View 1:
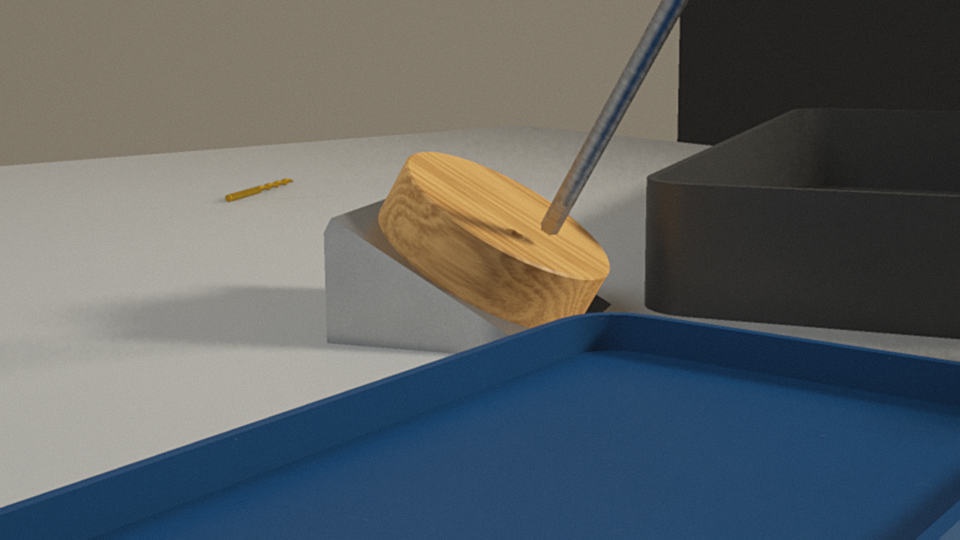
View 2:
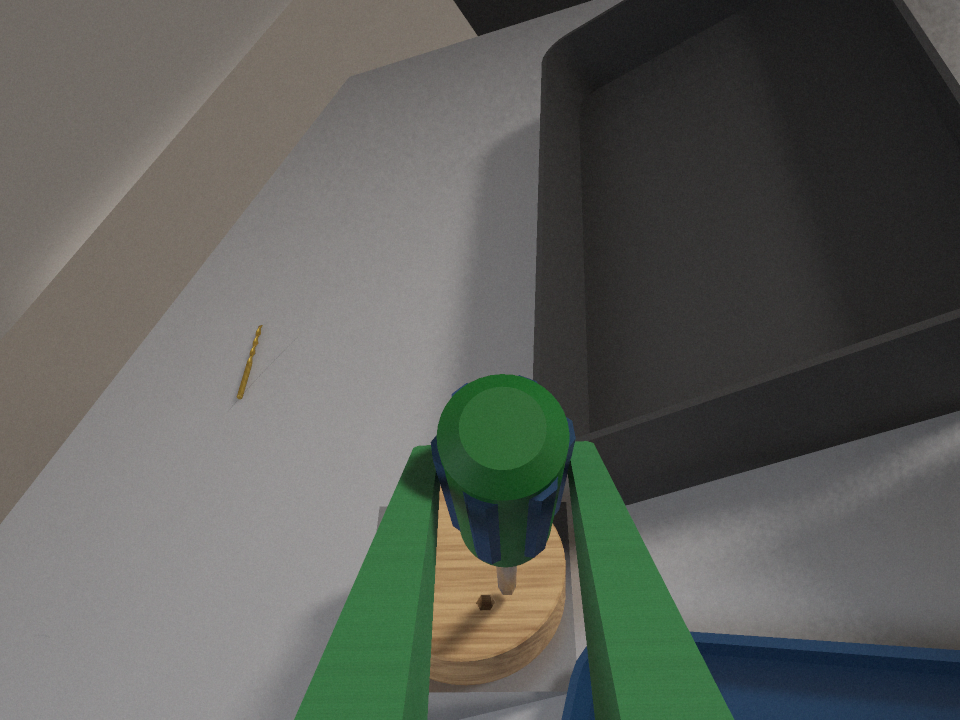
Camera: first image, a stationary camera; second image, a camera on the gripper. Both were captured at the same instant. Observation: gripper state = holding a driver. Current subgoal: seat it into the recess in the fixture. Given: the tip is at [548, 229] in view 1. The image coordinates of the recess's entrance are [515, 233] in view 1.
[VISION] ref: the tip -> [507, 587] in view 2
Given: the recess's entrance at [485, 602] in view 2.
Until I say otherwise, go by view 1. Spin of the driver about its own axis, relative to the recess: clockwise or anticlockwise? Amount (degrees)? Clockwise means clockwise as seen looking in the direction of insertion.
1° anticlockwise
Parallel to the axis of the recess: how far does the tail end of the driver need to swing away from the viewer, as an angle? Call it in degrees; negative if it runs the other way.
+20
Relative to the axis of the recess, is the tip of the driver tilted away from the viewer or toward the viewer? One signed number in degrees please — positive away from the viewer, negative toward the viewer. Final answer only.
+20
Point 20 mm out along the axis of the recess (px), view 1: [555, 163]
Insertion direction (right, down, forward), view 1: [-0.47, 0.82, 0.32]
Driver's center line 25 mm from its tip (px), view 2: [506, 572]
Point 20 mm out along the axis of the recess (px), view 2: [480, 565]
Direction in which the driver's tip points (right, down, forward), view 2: [0.03, 0.41, 0.91]
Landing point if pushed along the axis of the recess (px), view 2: [508, 595]
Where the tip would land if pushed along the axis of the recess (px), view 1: [539, 245]
